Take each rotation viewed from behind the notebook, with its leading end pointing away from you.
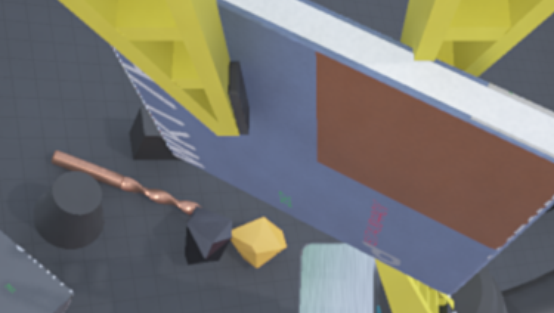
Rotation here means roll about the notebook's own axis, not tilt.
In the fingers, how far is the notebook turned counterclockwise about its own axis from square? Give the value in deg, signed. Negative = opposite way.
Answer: -29
